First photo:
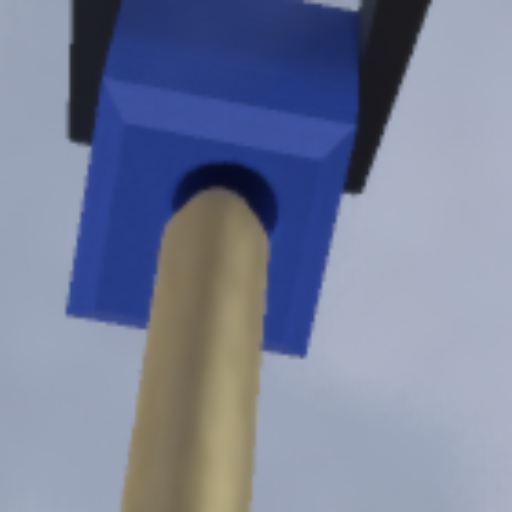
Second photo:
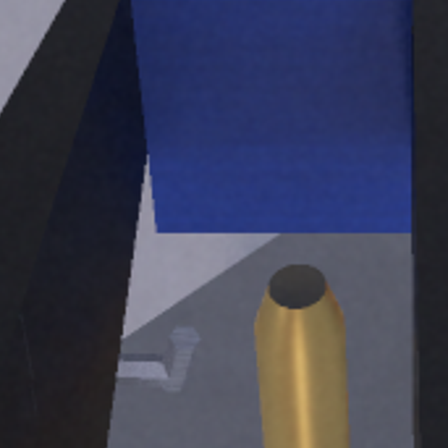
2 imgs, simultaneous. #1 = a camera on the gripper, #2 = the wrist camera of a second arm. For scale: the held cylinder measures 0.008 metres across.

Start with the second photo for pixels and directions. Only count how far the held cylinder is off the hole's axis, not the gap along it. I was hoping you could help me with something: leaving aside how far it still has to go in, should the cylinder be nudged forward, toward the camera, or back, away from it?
back
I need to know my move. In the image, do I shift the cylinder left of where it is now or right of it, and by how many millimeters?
Right of it, 1.0 mm
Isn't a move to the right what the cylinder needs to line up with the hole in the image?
Yes
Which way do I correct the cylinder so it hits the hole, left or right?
right
